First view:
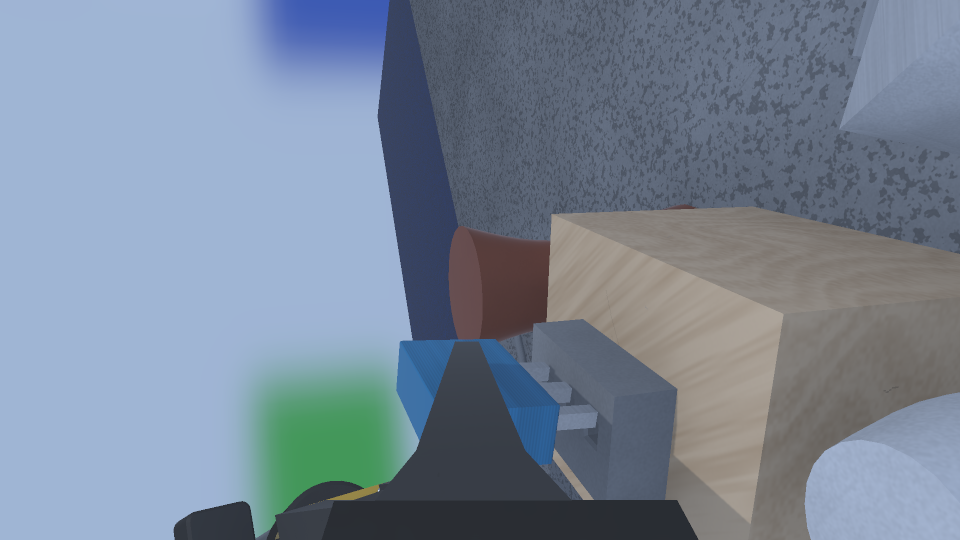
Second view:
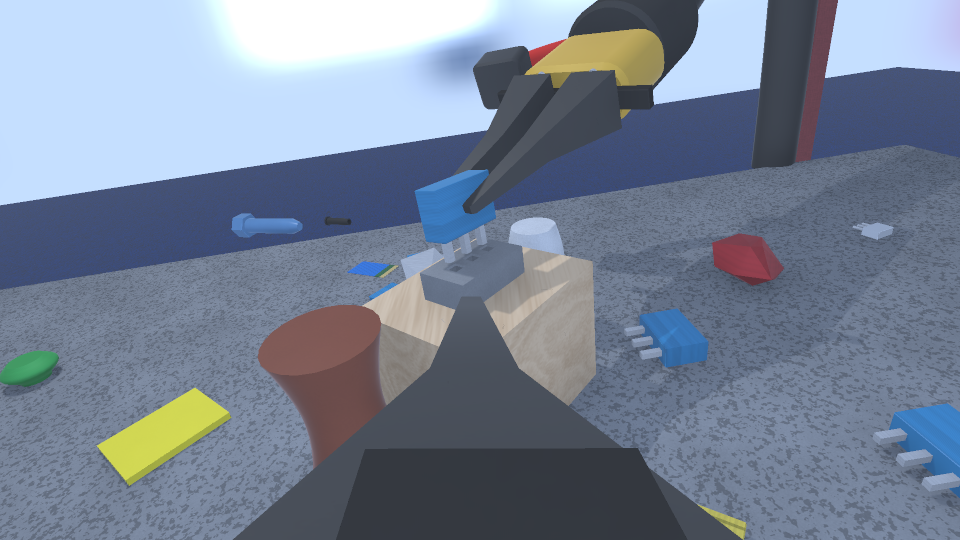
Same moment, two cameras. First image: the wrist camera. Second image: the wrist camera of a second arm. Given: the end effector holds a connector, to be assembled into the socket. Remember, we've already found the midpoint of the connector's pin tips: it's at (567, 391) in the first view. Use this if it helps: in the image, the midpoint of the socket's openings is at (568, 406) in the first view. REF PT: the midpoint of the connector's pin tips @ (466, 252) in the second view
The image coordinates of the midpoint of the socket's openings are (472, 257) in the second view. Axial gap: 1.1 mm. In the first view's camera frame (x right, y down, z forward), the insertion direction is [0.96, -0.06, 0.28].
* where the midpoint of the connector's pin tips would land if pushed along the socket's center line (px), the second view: (467, 254)
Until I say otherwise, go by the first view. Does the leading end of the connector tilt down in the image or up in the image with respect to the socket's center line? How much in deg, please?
down, 3°
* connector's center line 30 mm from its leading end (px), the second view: (455, 193)
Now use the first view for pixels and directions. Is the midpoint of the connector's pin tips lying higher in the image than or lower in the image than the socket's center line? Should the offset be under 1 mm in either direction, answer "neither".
higher
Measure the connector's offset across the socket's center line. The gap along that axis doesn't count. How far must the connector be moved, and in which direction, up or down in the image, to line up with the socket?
3.3 mm down
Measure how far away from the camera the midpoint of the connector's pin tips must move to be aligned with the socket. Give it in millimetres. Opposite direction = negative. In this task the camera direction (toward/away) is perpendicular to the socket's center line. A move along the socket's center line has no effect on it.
3.6
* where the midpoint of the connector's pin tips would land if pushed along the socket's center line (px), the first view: (571, 391)
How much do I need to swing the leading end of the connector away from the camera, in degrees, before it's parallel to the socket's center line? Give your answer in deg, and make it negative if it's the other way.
-4
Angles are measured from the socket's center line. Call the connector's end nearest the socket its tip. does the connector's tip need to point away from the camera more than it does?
no
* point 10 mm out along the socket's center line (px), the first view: (528, 411)
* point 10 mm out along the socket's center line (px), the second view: (469, 238)
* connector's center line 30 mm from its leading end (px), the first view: (444, 398)
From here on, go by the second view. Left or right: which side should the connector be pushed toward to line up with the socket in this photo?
right
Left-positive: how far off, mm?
2.2 mm
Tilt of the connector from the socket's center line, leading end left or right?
right
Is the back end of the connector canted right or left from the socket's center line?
left
